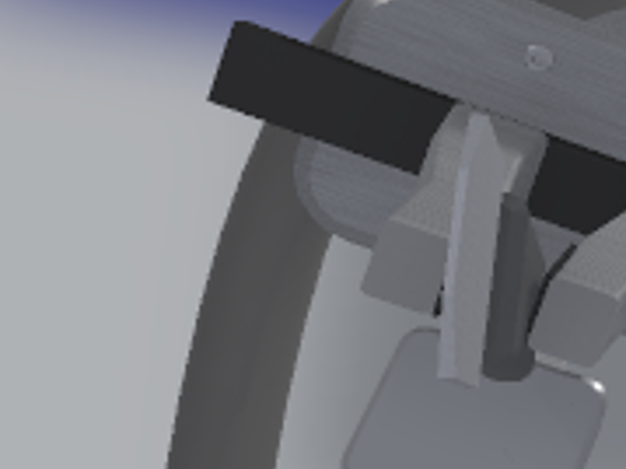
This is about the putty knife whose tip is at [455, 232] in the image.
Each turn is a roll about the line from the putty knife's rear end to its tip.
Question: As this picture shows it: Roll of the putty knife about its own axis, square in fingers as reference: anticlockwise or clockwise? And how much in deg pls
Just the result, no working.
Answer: anticlockwise, 16°
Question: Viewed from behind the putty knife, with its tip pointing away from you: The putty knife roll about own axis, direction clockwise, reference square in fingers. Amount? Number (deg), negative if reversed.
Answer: 16
